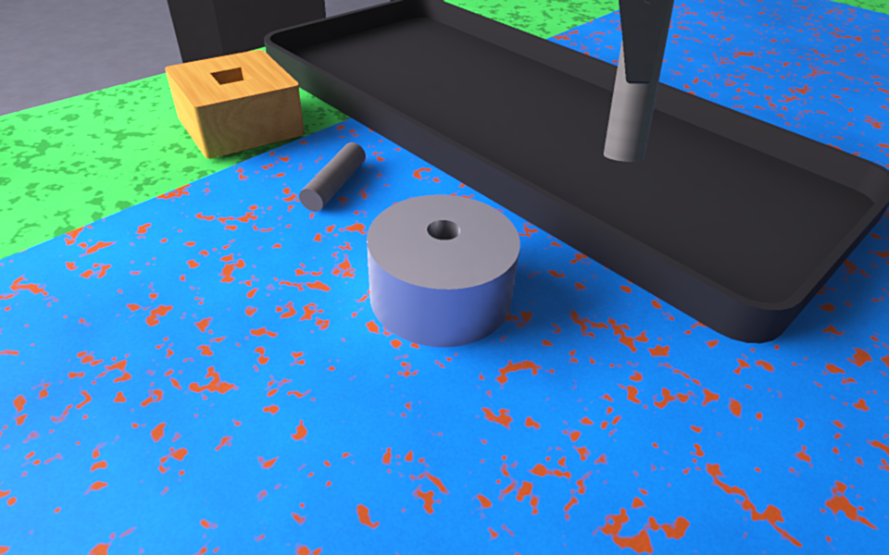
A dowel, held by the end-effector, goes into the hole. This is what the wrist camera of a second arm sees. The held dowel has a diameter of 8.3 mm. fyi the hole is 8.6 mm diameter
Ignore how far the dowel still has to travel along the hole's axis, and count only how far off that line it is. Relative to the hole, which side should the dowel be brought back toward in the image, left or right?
Left

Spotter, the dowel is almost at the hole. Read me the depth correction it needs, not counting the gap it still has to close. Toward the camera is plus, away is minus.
-4.7 mm

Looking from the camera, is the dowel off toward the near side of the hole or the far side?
Near side

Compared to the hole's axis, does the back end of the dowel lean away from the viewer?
Yes

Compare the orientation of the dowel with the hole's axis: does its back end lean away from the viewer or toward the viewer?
Away
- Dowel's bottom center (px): [623, 156]
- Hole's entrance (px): [443, 229]
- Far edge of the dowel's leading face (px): [622, 151]
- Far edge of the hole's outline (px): [446, 220]
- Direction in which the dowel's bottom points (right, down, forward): [-0.05, 0.90, 0.44]

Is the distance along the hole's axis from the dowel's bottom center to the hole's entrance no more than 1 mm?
No
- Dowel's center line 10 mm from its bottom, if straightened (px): [635, 112]
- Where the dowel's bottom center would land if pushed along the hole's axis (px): [595, 263]
